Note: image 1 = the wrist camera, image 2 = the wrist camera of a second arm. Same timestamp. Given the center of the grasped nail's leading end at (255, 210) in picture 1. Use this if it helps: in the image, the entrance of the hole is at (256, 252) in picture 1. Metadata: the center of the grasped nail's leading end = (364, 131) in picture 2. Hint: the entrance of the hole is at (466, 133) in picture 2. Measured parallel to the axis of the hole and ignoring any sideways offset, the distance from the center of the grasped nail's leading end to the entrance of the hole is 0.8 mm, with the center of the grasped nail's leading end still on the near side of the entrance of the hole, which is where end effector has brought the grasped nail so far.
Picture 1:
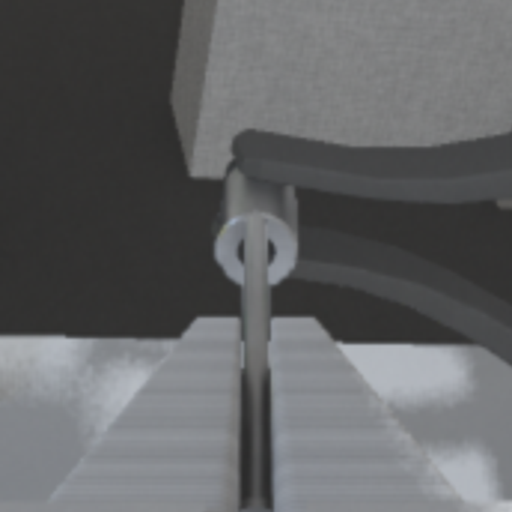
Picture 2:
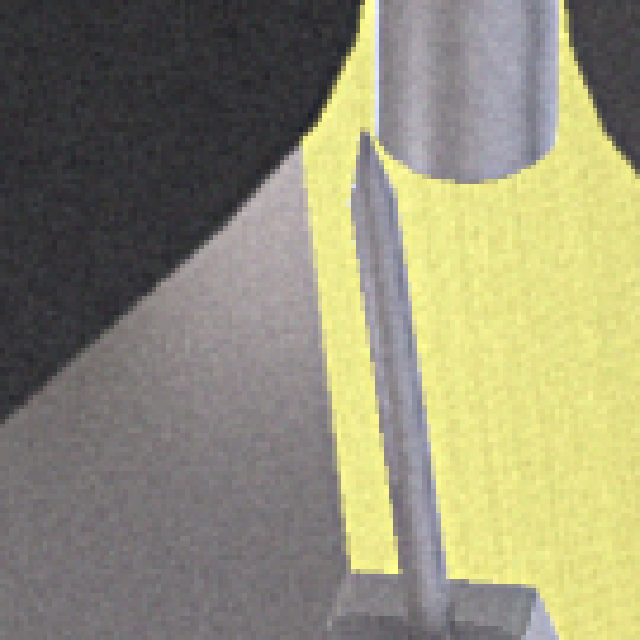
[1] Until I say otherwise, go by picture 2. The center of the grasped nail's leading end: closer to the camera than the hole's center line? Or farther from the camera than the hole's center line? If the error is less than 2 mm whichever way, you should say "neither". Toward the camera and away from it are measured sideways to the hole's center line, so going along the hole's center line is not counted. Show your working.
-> Picture 2: tip at (364, 131), hole at (466, 133)
Picture 1: tip at (255, 210), hole at (256, 252)
Let g be the gap along the axis, d the offset away from picture 2's camera, and s the offset to the right in picture 2
s ≈ -5.6 mm
In picture 2 it looks 0.0 mm out along the axis: 0.85 g - 0.53 d - 0.01 s = 0.0
In picture 1 it looks -0.2 mm across the axis (right is positive): -0.97 d - 0.23 s = -0.2
Solving: g = 0.9 mm, d = 1.5 mm
Answer: neither
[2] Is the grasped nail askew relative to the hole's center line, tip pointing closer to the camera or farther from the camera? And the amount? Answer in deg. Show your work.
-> Tip at (364, 131)
20 mm back along its center line: (409, 464)
If it were straight, that would be at (363, 454)
The difference has a component of 13.2 px closer to the camera
At about 12.74 px/mm, that's 13.2 / 12.74 = 1.0 mm
Its tail end leans asin(1.0 / 20) = 3° that way, so its tip points farther from the camera
Answer: farther, 3 degrees
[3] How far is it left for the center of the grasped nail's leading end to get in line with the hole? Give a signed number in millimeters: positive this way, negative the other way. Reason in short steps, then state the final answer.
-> Tip at (364, 131), hole at (466, 133)
Gap along the axis ≈ 0.8 mm
Pushed straight in, it lands at (364, 117)
Its miss has a component of 102.0 px left
Scale that way ≈ 18.33 px/mm
Offset = 102.0 / 18.33 = 5.6 mm
Answer: -5.6
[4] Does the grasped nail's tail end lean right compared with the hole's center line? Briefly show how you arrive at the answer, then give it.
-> Tip at (364, 131)
20 mm back along its center line: (409, 464)
If it were straight, that would be at (363, 454)
The difference has a component of 45.5 px right
At about 17.78 px/mm, that's 45.5 / 17.78 = 2.6 mm
Its tail end leans asin(2.6 / 20) = 7° that way, so its tip points left
Answer: yes
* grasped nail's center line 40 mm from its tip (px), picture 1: (255, 440)
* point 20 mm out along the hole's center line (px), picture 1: (253, 331)
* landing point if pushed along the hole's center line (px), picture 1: (256, 207)
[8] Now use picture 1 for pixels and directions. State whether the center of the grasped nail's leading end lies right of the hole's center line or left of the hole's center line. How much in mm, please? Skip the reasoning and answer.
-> left, 0.3 mm
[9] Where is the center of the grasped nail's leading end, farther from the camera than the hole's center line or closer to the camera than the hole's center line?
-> closer
